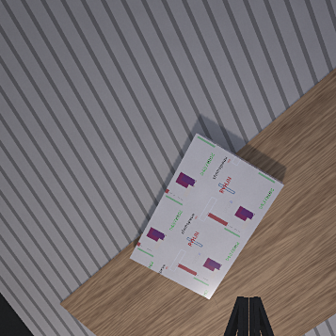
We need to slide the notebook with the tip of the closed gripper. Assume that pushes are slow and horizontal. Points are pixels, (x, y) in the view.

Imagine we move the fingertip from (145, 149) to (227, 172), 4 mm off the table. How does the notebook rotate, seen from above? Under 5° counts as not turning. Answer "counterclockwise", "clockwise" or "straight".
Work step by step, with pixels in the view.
In the view, it goes mostly right.
The center of mass is at (204, 220).
The push's line passes above the center of mass.
Pushing right, above the center of mass, turns it clockwise.
Answer: clockwise
